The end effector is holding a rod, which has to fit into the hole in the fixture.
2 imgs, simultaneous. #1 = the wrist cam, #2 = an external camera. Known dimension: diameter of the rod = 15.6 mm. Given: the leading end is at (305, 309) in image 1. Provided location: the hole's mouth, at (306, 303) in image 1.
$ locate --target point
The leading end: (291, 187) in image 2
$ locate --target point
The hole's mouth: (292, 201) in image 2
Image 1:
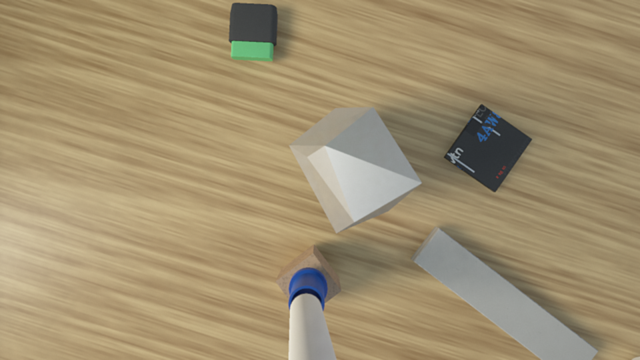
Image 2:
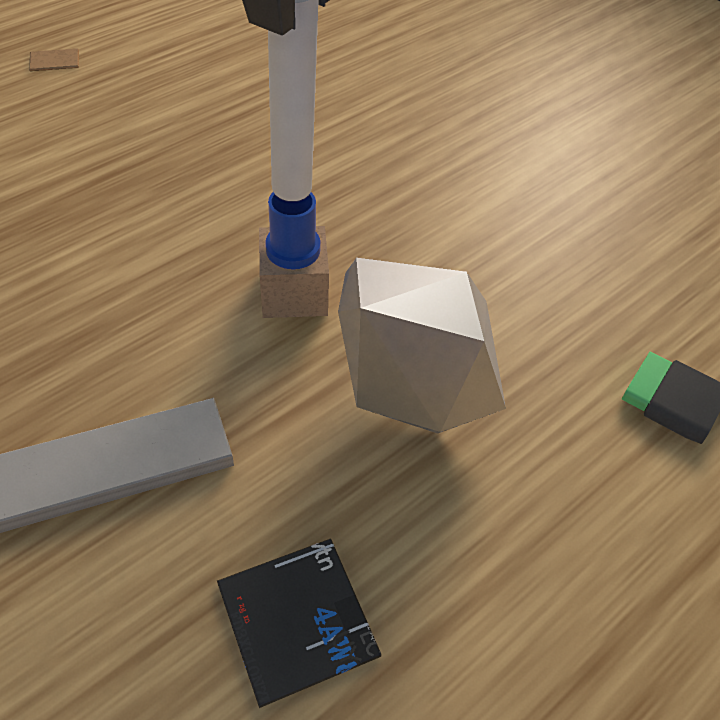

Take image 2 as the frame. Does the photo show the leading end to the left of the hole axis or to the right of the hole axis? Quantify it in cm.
0.00 cm
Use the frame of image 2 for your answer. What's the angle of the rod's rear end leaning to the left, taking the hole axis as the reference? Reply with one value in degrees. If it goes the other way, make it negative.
-1
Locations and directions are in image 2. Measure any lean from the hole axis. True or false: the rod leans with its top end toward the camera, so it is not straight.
True
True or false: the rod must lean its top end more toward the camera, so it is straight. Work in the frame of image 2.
False
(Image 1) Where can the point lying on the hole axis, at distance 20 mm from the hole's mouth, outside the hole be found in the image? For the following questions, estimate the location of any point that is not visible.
(304, 321)
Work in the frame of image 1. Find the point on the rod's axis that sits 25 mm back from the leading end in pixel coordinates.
(308, 329)
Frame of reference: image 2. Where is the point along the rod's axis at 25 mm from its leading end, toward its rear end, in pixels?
(292, 139)
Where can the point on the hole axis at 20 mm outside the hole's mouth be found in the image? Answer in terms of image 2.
(291, 160)
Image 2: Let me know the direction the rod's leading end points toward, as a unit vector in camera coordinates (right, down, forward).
[-0.07, 0.52, 0.85]
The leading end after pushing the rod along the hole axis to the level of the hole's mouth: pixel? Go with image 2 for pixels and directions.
(292, 201)
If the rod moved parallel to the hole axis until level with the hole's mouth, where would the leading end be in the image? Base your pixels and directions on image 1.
(306, 303)
